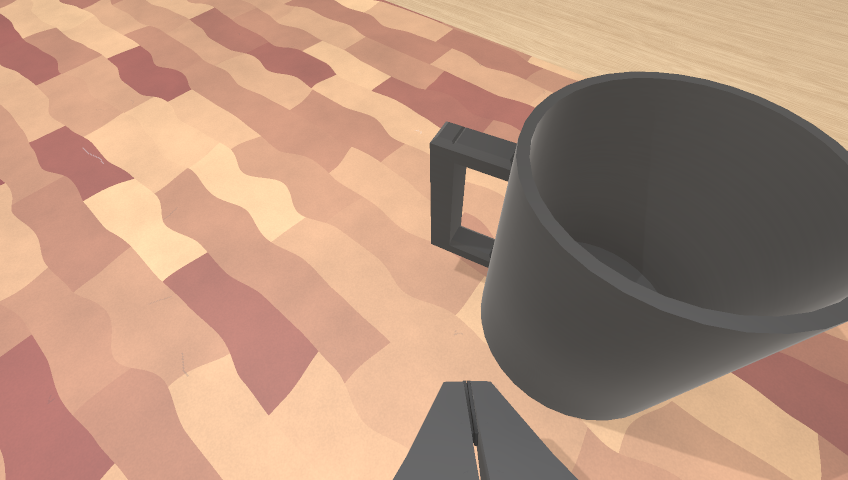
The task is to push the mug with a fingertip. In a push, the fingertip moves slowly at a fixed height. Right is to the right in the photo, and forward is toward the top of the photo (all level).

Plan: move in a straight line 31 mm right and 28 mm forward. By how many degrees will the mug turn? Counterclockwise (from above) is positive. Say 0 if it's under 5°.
0

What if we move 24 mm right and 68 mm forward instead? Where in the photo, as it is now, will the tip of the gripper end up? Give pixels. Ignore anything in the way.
[516, 206]

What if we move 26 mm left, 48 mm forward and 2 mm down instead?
[387, 254]

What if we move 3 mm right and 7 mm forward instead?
[473, 361]

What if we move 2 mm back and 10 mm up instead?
[470, 384]

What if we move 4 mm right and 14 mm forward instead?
[476, 340]

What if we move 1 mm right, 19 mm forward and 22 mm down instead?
[461, 348]
